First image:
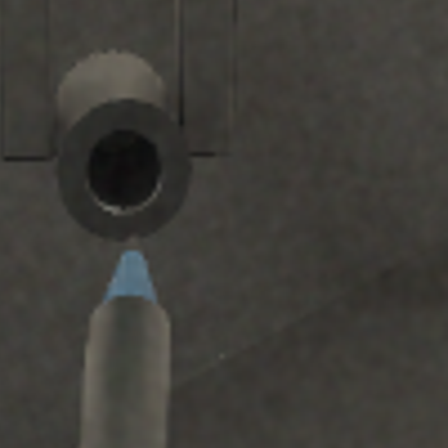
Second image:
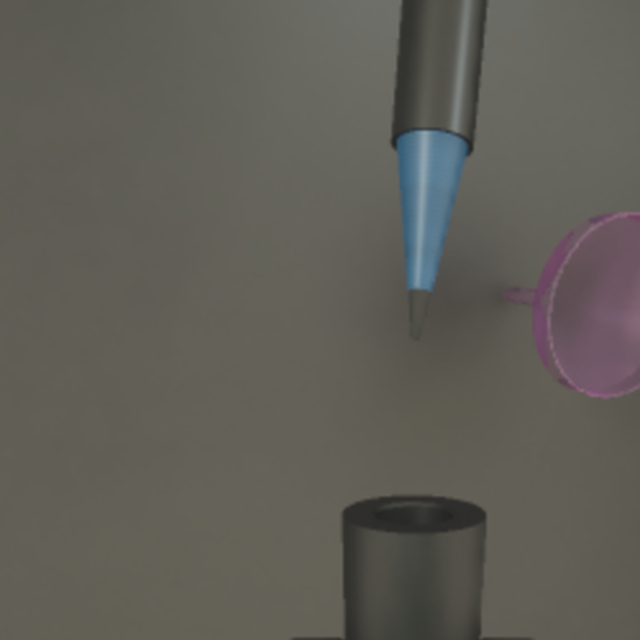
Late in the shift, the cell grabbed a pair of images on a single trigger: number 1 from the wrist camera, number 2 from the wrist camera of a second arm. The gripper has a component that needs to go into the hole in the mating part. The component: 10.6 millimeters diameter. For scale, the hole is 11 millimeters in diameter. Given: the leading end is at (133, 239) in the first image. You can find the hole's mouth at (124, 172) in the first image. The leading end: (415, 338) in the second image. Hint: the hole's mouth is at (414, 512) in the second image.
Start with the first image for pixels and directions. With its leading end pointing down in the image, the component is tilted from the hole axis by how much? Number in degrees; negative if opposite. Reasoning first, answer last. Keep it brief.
Leading end at (133, 239)
30 mm back along its center line: (127, 362)
If it were straight, that would be at (149, 309)
The difference has a component of 55.0 px down in the image
At about 8.09 px/mm, that's 55.0 / 8.09 = 6.8 mm
Its back end leans asin(6.8 / 30) = 13° that way, so its leading end points up in the image
So: -13
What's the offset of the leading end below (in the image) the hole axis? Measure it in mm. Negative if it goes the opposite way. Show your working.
Leading end at (133, 239), hole at (124, 172)
Gap along the axis ≈ 22.7 mm
Pushed straight in, it lands at (124, 196)
Its miss has a component of 24.3 px down in the image
Scale that way ≈ 6.97 px/mm
Offset = 24.3 / 6.97 = 3.5 mm
So: 3.5
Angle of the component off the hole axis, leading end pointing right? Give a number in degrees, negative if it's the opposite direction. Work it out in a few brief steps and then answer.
Leading end at (133, 239)
30 mm back along its center line: (127, 362)
If it were straight, that would be at (149, 309)
The difference has a component of 19.3 px left
At about 8.2 px/mm, that's 19.3 / 8.2 = 2.4 mm
Its back end leans asin(2.4 / 30) = 5° that way, so its leading end points right
So: 5
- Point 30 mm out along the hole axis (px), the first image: (137, 227)
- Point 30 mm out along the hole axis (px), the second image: (417, 277)
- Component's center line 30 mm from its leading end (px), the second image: (437, 87)
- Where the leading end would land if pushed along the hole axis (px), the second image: (413, 506)
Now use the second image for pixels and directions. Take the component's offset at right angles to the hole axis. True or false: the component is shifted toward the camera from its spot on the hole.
False
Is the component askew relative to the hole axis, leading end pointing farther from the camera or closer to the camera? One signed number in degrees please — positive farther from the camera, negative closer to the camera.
-13
